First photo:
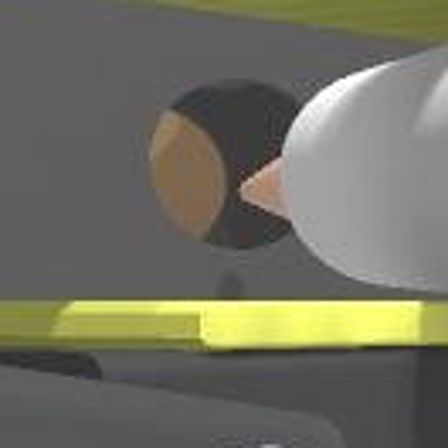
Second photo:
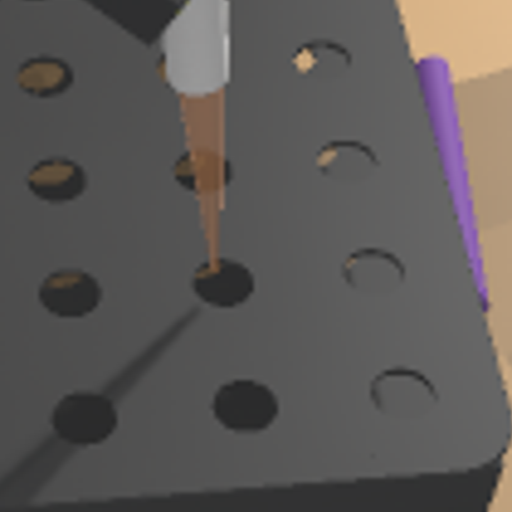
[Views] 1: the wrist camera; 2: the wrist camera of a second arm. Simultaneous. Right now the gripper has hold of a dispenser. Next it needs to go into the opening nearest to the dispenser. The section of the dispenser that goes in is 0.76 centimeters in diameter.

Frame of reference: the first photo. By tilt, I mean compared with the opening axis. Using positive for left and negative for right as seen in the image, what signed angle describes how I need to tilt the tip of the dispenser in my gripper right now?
7°
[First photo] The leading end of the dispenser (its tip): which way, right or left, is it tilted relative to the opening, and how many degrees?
Right, 7°
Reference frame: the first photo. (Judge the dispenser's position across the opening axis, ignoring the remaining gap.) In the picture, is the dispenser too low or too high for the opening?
It's too low in the picture.
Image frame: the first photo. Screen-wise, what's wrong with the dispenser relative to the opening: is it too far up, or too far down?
It's too far down on the screen.
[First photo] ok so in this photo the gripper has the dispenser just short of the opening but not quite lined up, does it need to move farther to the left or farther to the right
farther to the right
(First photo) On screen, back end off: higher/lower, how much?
Lower, 2°
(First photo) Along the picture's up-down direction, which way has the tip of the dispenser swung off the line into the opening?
Upward
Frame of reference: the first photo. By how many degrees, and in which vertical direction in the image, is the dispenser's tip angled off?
2° up
